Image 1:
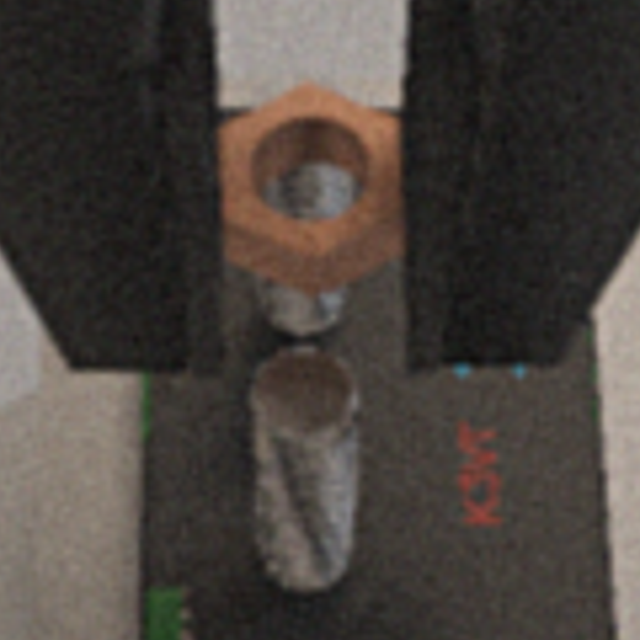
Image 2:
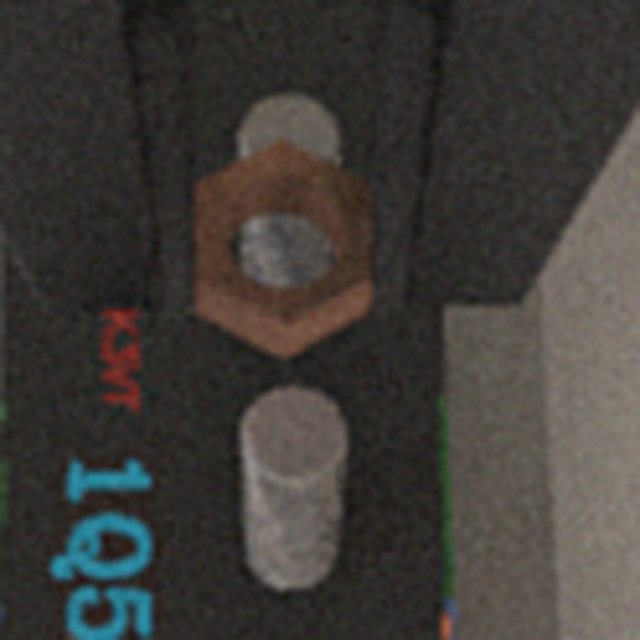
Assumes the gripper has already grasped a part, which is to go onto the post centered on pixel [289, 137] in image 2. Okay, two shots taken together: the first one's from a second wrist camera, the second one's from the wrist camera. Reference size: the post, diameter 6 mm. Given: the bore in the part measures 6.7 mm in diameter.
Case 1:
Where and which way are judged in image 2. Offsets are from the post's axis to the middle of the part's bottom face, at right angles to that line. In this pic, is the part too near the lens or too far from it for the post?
Too near
